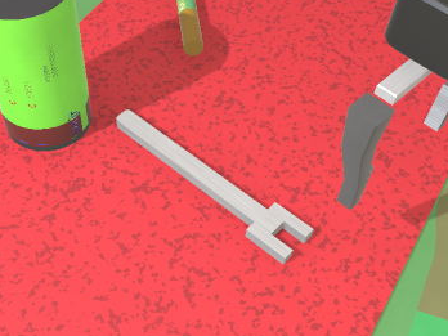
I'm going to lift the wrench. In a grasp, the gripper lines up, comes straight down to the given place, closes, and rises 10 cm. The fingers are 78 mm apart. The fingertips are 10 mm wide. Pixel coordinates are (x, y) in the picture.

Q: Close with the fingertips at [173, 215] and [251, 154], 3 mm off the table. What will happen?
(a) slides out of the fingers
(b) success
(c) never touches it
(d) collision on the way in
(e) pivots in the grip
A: b
